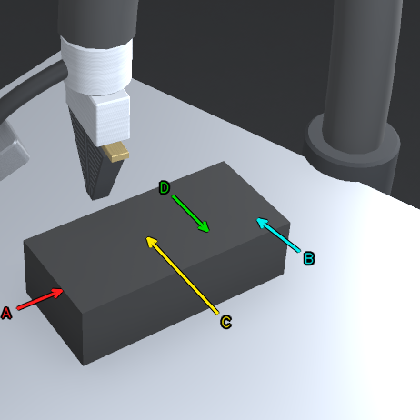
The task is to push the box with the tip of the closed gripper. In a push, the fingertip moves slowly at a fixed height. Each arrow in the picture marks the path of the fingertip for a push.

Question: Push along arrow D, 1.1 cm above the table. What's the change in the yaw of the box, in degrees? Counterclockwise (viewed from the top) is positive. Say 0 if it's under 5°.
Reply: -22
